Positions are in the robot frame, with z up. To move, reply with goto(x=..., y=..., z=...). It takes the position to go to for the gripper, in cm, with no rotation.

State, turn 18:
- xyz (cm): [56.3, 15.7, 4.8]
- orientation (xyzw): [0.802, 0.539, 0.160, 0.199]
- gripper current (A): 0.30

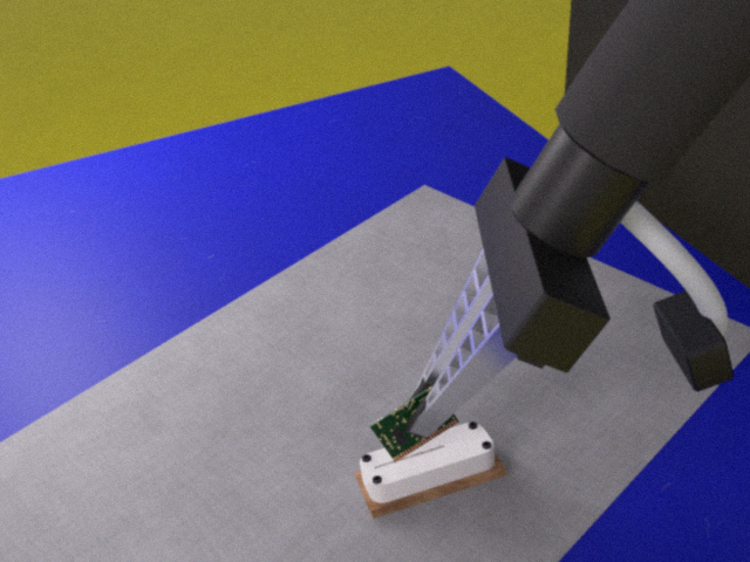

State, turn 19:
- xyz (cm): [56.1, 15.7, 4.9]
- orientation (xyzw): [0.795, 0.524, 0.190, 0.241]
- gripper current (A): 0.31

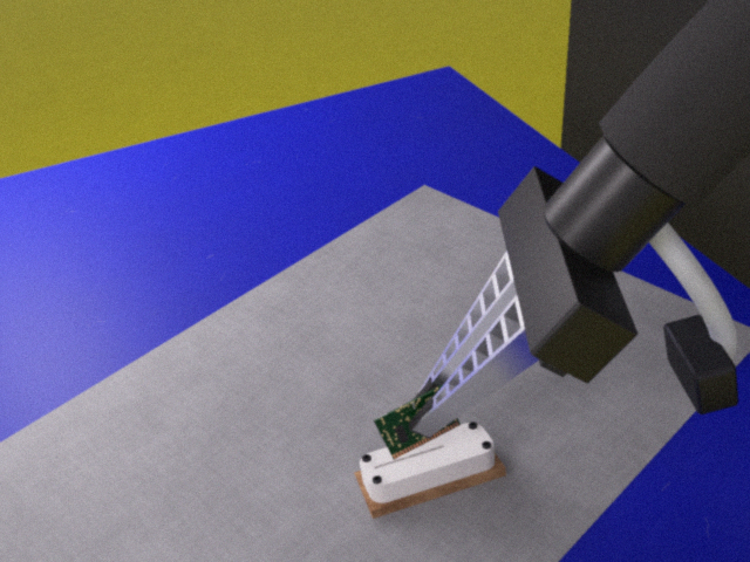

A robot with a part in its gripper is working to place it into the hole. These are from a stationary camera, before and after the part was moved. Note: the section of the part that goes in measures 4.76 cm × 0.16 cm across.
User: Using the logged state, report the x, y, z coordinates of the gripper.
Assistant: [56.1, 15.7, 4.9]

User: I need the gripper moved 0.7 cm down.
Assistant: goto(x=56.1, y=15.7, z=4.2)
